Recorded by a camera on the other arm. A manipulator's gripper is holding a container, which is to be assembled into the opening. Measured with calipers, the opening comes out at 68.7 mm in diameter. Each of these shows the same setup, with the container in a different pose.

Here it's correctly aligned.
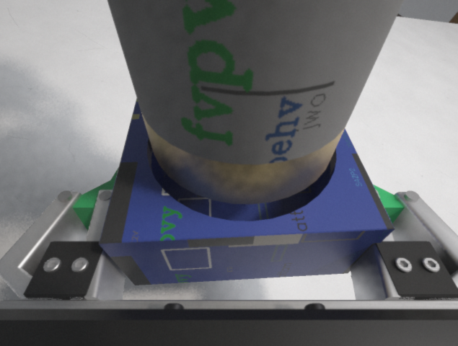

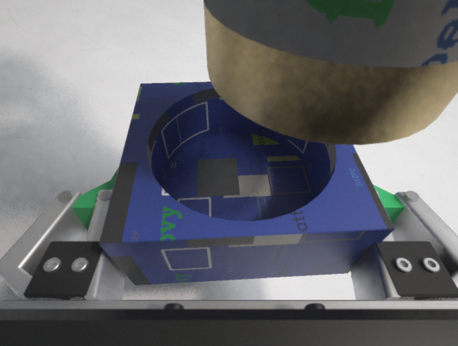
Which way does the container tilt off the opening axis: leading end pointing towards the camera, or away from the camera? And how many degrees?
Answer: 0.0°

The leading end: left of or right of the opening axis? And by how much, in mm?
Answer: 20.5 mm right

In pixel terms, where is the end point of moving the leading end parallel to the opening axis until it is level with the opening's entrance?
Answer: (297, 141)

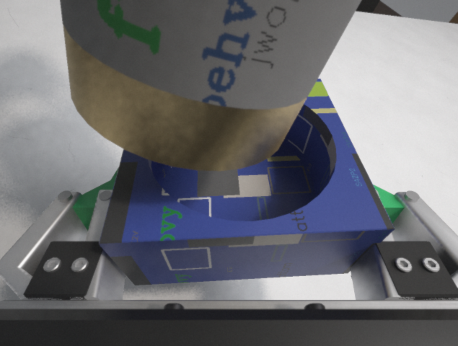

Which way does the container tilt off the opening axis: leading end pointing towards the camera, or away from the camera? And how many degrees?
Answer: 6.4° towards

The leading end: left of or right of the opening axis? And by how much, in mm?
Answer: 17.7 mm left

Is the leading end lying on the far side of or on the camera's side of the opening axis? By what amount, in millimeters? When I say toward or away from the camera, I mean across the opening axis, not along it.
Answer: 1.8 mm to the camera's side

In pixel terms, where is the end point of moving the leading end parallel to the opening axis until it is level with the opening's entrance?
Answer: (193, 143)

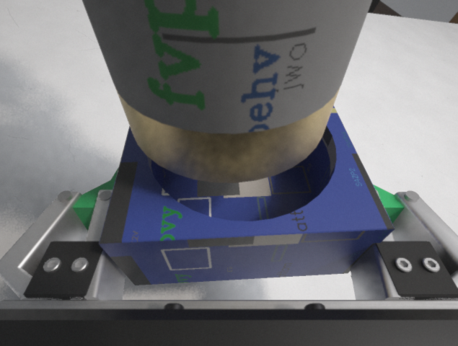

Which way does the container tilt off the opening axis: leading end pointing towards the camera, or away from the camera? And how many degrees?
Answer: 0.2° towards

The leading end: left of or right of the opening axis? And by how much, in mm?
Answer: 5.1 mm left

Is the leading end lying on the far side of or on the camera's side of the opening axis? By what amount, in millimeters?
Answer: 0.8 mm to the far side

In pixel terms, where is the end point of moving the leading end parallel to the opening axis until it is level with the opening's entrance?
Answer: (227, 136)

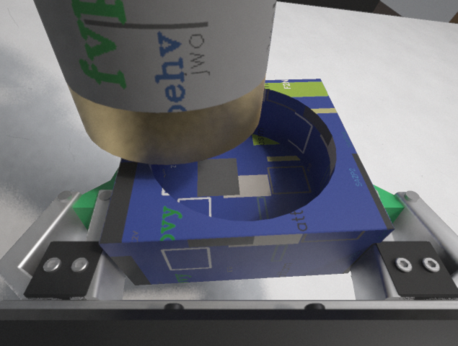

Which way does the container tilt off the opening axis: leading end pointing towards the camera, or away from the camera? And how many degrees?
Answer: 6.8° towards

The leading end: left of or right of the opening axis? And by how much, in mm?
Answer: 23.7 mm left

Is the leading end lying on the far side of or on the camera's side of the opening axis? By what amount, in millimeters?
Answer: 11.6 mm to the far side

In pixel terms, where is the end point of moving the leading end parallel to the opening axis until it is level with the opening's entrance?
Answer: (177, 121)

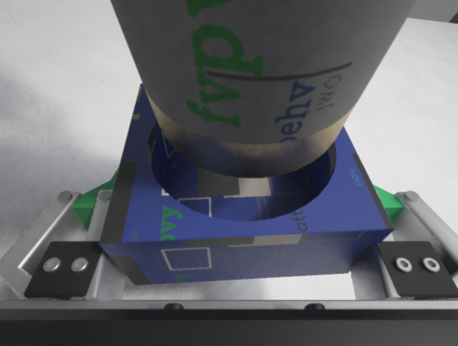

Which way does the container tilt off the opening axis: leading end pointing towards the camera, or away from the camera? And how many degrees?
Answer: 11.1° away

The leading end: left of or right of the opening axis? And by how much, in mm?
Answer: 1.6 mm right

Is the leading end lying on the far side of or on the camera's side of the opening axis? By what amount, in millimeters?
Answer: 6.0 mm to the far side

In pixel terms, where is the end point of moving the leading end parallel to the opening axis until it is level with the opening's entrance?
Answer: (246, 128)

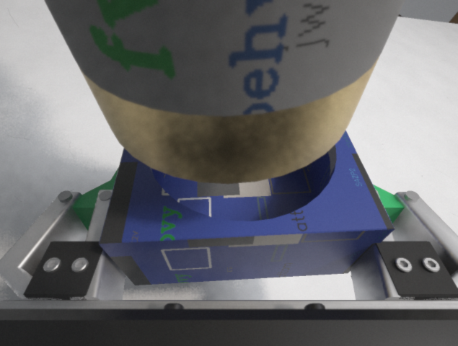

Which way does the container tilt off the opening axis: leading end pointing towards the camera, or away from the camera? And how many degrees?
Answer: 2.0° away

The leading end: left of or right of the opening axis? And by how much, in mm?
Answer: 4.5 mm left

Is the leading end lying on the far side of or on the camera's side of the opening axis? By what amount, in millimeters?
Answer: 9.5 mm to the camera's side

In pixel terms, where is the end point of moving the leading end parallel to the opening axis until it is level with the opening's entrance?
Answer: (227, 157)
